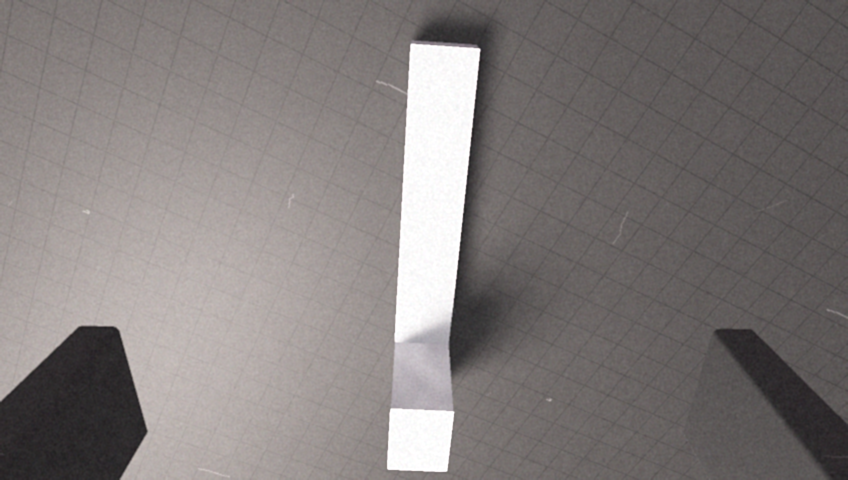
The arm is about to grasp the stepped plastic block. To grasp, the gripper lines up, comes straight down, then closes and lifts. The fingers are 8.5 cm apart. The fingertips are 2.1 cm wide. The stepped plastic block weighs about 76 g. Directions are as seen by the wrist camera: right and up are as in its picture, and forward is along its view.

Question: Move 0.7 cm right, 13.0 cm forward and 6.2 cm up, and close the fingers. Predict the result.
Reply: The fingers miss it, and close on air.

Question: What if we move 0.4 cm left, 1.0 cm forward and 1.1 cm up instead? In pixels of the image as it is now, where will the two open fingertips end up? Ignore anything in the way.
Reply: [141, 304] and [646, 307]
